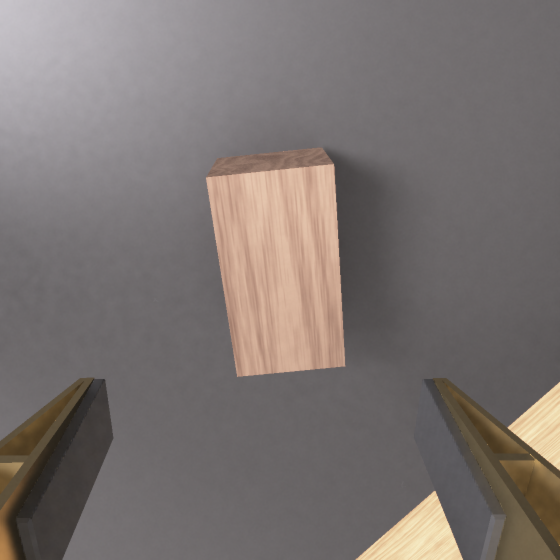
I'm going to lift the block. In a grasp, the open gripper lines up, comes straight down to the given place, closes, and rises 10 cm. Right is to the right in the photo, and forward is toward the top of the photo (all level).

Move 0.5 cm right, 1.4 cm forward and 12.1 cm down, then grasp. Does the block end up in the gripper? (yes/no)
yes

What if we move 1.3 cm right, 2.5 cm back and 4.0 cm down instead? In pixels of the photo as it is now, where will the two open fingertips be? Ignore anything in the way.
[197, 393] and [412, 393]
